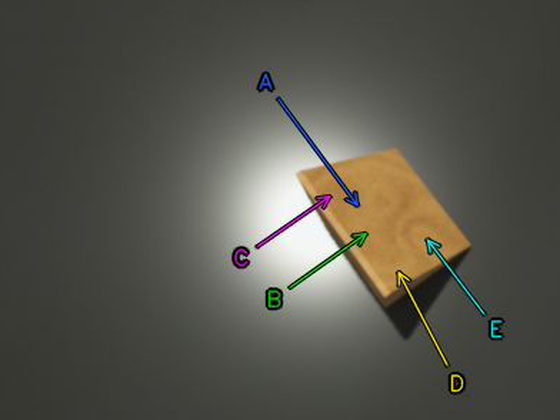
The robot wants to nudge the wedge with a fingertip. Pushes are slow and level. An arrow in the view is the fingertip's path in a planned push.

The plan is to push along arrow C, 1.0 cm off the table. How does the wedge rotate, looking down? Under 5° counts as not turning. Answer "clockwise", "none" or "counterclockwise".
clockwise
